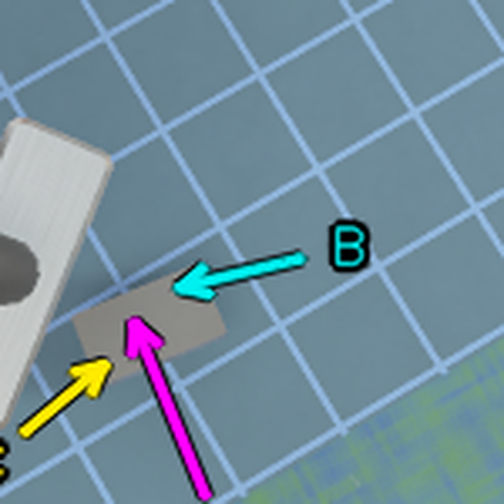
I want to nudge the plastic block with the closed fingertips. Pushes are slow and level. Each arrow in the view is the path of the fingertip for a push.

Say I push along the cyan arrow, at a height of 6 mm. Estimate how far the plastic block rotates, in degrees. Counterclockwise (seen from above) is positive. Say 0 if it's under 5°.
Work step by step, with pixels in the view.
The push goes from (300, 258) to (180, 287).
In the view, it goes mostly left.
The center of mass is at (150, 327).
The push's line passes above the center of mass.
Pushing left, above the center of mass, turns it counterclockwise.
Answer: 15
